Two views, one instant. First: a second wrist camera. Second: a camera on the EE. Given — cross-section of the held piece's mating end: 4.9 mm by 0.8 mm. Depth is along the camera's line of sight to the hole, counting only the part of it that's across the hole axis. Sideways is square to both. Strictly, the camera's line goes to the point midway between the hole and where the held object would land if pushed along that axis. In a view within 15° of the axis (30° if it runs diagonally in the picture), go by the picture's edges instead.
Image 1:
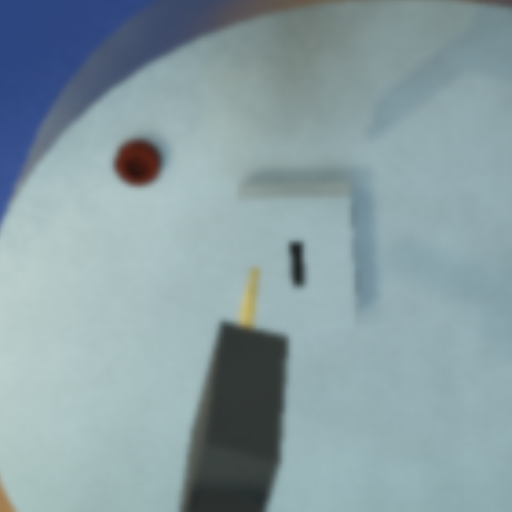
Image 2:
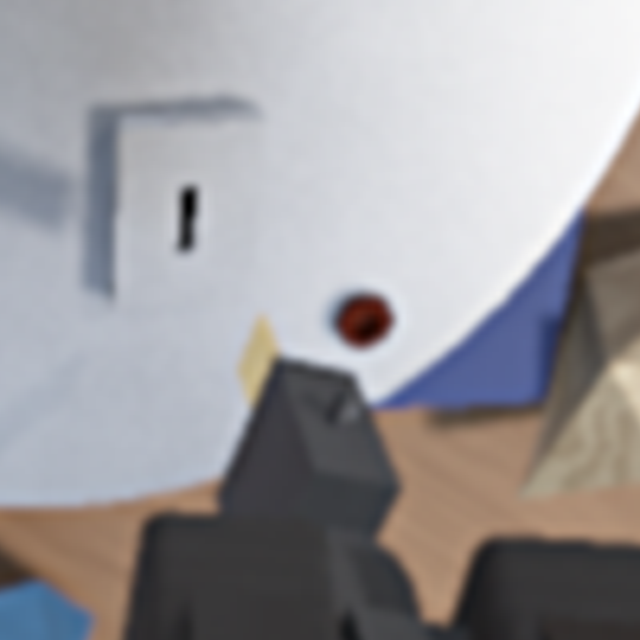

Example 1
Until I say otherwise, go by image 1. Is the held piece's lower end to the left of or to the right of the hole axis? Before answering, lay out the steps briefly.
Tip at (250, 286), hole at (297, 264)
Gap along the axis ≈ 12.2 mm
Pushed straight in, it lands at (257, 221)
Its miss has a component of 43.6 px to the left
Scale that way ≈ 9.62 px/mm
Offset = 43.6 / 9.62 = 4.5 mm
Final answer: left

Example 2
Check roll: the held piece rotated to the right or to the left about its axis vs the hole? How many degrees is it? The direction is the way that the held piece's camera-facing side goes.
17° right

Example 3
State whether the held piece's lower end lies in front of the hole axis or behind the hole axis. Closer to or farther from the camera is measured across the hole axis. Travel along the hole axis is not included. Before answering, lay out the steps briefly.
Image 1: tip at (250, 286), hole at (297, 264)
Image 2: tip at (251, 341), hole at (187, 219)
Let g be the gap along the axis, d the offset away from image 1's camera, and s the offset to the right in image 1
s ≈ -4.5 mm
In image 1 it looks 2.4 mm out along the axis: 0.54 g + 0.84 d + 0.02 s = 2.4
In image 2 it looks 10.8 mm out along the axis: 0.41 g - 0.81 d - 0.41 s = 10.8
Solving: g = 12.2 mm, d = -4.9 mm
Final answer: in front

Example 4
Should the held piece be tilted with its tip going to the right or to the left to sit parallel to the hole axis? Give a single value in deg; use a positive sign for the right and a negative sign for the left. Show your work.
Tip at (250, 286)
30 mm back along its center line: (226, 498)
If it were straight, that would be at (226, 498)
The difference has a component of 0.0 px to the right
At about 12.56 px/mm, that's 0.0 / 12.56 = 0.0 mm
Its rear end leans asin(0.0 / 30) = 0° that way
Final answer: 0
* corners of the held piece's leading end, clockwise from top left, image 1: (252, 264), (259, 266), (248, 308), (240, 306)
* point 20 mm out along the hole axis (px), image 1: (289, 382)
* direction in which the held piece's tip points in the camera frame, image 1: [0.09, -0.35, 0.93]
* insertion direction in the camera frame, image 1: [0.09, -0.35, 0.93]
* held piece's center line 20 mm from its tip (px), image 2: (293, 466)
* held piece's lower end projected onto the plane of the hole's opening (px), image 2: (230, 276)
